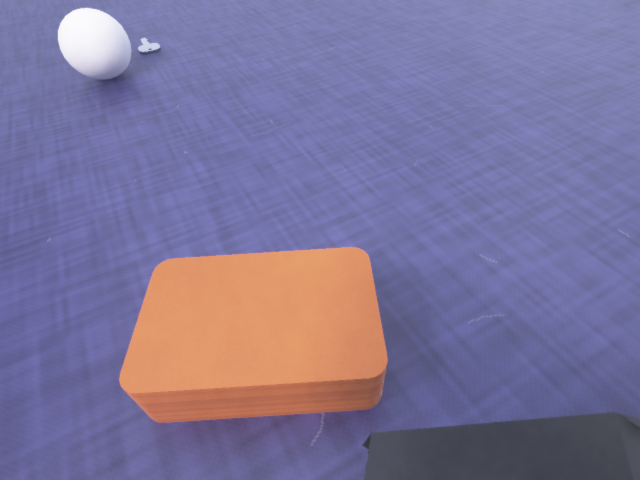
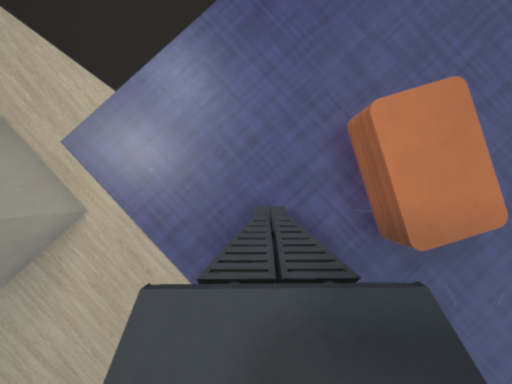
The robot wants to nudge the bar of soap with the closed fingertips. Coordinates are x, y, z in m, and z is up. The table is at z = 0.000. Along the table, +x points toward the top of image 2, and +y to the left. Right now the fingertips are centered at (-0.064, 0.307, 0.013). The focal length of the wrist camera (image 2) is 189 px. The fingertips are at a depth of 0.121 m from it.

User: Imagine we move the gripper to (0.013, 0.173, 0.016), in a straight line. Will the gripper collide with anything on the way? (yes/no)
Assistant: yes

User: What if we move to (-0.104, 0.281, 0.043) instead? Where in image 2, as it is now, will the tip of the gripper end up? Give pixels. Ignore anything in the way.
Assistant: (328, 298)
